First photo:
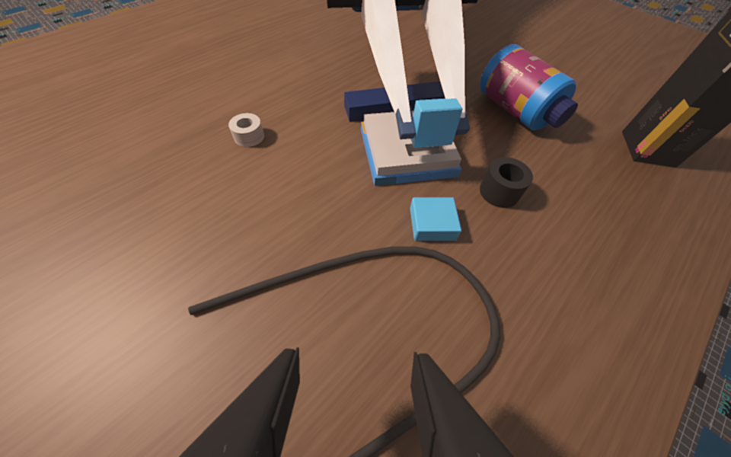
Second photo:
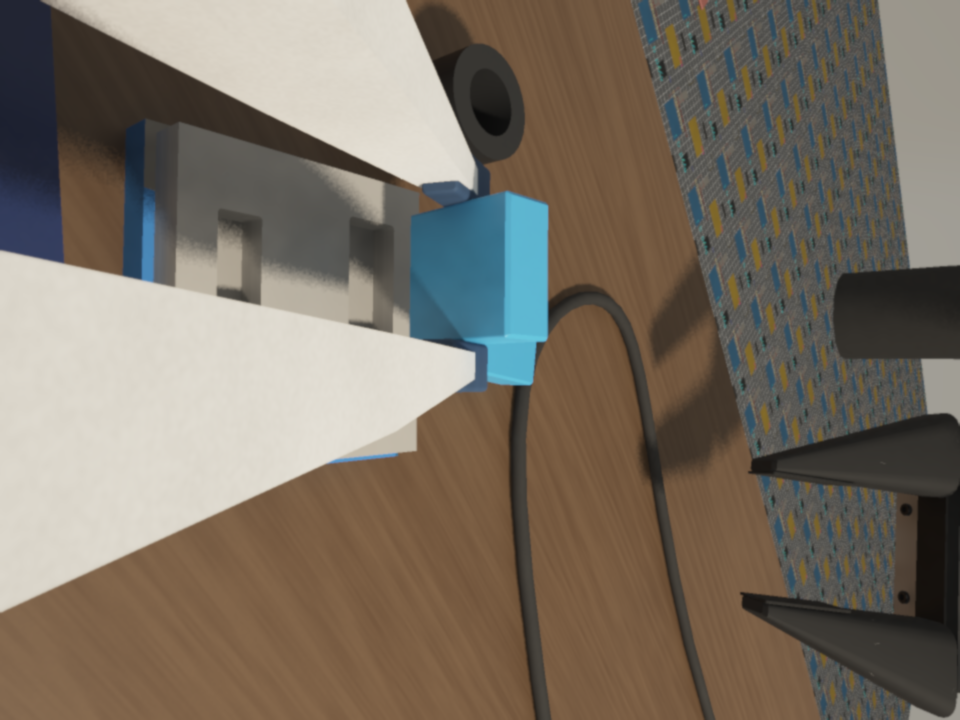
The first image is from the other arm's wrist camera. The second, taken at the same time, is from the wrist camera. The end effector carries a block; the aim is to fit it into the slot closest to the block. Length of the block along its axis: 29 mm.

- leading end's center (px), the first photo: (430, 141)
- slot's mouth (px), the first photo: (425, 148)
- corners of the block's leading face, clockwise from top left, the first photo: (410, 138), (445, 135), (450, 145), (414, 148)
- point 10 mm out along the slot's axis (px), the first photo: (427, 138)
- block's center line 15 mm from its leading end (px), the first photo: (434, 123)
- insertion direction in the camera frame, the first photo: [-0.03, 0.55, 0.84]
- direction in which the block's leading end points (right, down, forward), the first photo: [-0.03, 0.61, 0.80]
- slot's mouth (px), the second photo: (371, 283)
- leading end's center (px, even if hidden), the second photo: (429, 282)
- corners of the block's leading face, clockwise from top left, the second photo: (410, 219), (448, 227), (447, 343), (409, 340)
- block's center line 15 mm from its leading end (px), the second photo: (477, 275)
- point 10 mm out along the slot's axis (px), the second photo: (402, 279)
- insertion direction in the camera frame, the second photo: [-0.76, 0.01, 0.65]
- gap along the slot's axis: 12 mm
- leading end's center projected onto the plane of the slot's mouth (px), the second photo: (392, 286)
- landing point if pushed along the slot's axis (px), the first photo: (427, 154)
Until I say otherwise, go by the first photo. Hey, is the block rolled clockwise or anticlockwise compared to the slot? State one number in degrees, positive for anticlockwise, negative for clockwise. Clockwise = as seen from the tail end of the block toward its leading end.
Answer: 0
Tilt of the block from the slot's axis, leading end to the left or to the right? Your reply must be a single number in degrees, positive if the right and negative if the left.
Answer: +1
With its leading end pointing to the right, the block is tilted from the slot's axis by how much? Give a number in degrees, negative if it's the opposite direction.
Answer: +1
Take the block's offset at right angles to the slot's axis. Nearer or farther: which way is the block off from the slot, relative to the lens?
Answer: Nearer
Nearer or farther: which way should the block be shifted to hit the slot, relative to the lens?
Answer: Farther
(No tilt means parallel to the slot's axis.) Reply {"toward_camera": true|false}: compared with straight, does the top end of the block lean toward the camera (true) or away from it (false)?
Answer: {"toward_camera": false}
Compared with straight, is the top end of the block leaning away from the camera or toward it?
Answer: Away
